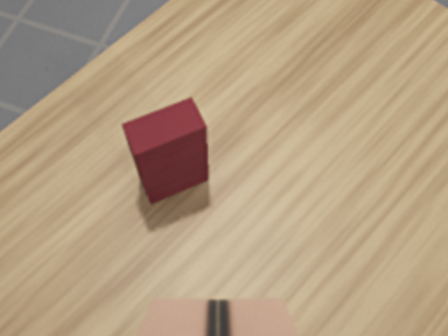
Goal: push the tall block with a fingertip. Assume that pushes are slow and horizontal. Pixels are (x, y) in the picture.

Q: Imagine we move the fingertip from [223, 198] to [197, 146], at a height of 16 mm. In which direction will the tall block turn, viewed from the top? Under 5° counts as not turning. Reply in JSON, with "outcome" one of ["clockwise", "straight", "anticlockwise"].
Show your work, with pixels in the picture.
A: In the picture, it goes mostly up.
The center of mass is at [169, 154]. Projected to the push's height, it's at [171, 166].
The push's line passes right of the center of mass.
Pushing up, right of the center of mass, turns it counterclockwise.
Answer: {"outcome": "anticlockwise"}
